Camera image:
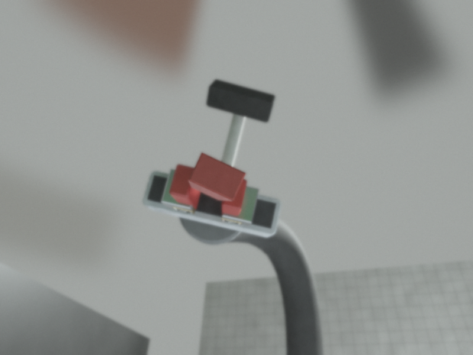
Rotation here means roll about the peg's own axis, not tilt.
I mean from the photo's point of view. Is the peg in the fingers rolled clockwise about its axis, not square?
Yes
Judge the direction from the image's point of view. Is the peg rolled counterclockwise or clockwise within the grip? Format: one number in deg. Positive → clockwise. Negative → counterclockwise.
12
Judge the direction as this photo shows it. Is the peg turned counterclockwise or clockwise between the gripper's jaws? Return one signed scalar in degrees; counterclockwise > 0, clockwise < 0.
-12
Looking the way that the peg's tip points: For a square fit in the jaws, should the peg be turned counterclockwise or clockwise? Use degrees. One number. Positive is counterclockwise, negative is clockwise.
-12
